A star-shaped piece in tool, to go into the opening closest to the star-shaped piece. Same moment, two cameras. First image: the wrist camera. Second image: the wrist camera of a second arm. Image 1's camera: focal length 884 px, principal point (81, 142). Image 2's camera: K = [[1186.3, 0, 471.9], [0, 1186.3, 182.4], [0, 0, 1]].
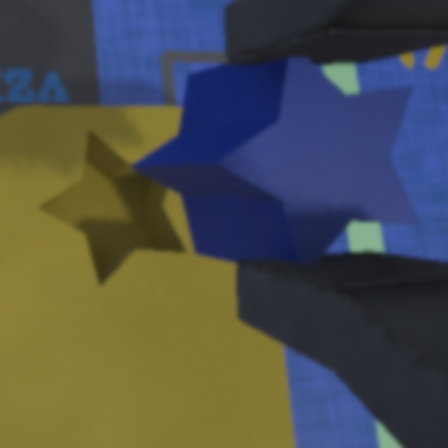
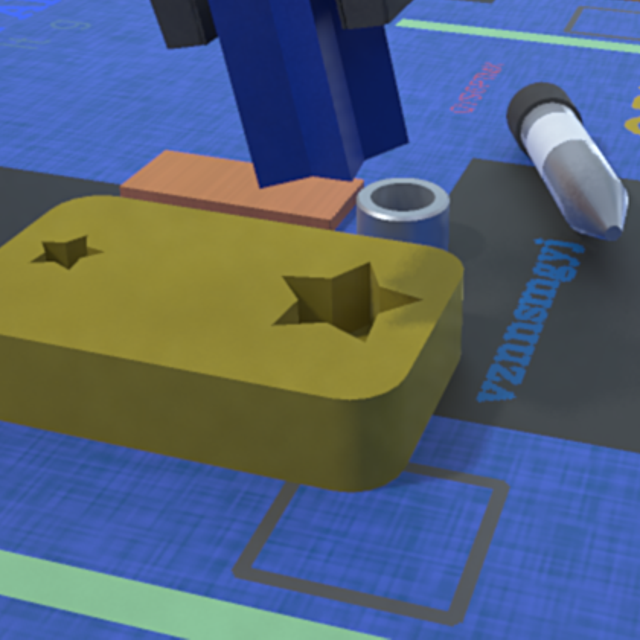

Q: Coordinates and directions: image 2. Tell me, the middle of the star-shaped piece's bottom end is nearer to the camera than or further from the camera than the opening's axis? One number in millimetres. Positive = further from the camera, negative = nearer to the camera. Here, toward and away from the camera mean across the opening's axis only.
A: -7.0
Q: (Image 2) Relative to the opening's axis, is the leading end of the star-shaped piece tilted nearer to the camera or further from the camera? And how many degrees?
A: 5° nearer
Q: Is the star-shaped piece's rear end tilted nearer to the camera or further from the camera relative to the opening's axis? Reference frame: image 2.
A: Further
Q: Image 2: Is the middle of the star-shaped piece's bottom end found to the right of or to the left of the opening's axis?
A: Left
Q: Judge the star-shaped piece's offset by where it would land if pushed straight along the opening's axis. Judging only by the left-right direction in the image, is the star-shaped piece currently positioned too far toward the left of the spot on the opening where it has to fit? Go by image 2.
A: Yes
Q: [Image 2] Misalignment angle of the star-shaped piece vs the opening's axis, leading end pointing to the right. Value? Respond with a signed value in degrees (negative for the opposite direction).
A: 11
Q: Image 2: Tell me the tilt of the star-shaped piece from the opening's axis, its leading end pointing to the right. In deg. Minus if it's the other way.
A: 11
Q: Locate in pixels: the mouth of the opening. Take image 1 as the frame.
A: (119, 206)
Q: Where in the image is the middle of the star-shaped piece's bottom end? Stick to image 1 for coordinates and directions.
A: (218, 163)
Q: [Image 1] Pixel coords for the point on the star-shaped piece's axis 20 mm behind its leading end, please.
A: (269, 160)
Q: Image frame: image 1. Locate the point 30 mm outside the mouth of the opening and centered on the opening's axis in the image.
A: (165, 175)
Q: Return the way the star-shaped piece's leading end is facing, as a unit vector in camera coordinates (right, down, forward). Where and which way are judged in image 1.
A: [-0.25, 0.04, 0.97]
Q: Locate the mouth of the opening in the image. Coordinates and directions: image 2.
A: (342, 299)
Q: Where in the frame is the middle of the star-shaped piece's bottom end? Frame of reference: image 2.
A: (329, 158)
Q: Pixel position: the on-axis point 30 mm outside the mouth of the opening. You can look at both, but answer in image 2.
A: (340, 177)
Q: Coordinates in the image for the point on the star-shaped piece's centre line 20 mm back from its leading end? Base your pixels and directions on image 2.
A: (306, 64)
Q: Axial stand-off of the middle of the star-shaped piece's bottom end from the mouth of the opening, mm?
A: 37.5 mm
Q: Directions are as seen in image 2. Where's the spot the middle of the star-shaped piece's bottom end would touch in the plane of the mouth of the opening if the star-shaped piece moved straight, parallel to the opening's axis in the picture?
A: (333, 317)
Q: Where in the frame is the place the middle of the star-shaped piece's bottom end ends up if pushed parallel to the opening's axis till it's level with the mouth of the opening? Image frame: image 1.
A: (151, 202)
